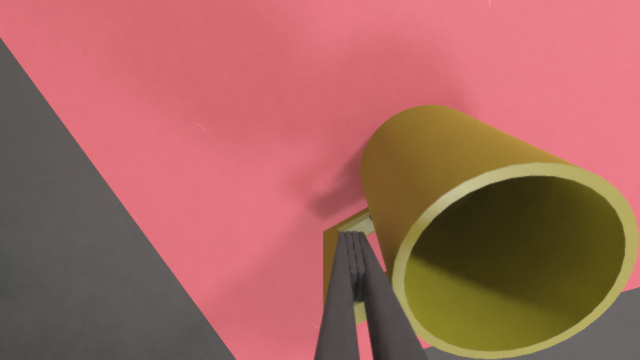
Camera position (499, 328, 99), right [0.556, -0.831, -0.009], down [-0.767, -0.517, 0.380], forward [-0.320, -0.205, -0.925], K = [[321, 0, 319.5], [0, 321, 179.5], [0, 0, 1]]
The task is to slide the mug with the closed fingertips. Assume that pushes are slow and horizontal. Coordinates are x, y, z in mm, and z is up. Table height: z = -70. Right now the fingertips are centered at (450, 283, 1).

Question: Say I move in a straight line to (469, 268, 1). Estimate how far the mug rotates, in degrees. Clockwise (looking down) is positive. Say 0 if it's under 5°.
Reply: 10
